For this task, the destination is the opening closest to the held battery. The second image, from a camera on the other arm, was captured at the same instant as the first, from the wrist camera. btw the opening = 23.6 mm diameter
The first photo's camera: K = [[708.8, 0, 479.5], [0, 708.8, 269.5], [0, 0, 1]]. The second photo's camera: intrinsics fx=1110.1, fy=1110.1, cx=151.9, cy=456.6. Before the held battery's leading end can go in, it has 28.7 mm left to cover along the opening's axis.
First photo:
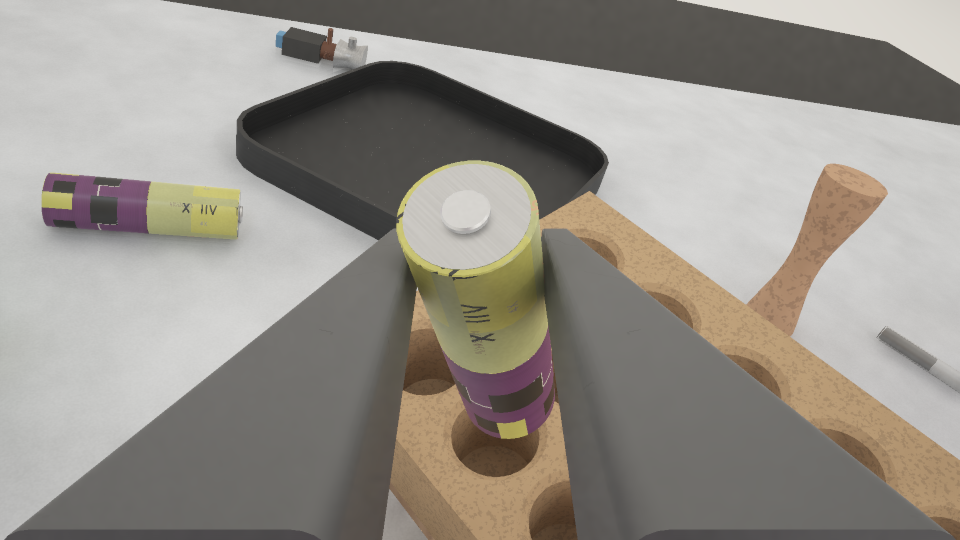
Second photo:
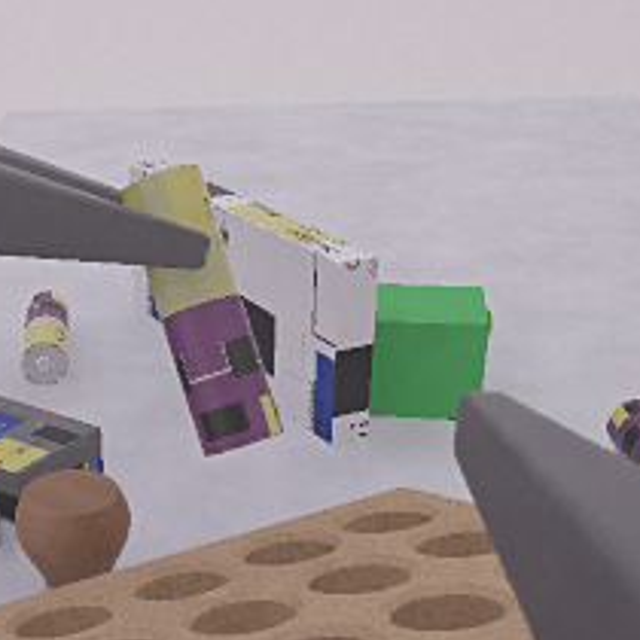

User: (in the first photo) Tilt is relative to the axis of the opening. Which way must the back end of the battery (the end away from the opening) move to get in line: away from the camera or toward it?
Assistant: Away from the camera

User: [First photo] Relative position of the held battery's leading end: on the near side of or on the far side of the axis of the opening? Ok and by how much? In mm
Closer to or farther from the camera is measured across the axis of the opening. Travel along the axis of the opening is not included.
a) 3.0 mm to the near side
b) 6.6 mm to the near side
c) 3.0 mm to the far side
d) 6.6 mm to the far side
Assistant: b

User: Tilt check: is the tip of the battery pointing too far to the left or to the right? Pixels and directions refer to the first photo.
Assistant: right

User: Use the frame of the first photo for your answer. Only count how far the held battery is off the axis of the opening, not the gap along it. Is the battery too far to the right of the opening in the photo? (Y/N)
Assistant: Y

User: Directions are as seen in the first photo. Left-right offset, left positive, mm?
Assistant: -3.0 mm
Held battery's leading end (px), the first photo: (509, 394)
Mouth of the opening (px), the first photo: (495, 432)
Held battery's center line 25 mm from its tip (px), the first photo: (497, 347)
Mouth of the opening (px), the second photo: (287, 547)
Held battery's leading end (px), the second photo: (243, 445)
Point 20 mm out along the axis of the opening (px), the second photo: (276, 472)
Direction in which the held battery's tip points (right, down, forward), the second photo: [0.30, 0.95, 0.03]
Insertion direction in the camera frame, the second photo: [0.16, 0.97, 0.20]
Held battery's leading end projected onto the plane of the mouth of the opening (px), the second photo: (259, 552)
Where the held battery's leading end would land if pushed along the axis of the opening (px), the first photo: (505, 455)

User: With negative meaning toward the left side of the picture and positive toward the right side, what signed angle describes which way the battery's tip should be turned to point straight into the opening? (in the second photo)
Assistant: -9°

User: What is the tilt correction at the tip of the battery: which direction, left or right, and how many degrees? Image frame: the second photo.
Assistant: Left, 9°

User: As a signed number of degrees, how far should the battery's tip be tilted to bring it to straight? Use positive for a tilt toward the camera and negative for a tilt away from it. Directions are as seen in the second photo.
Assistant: -9°
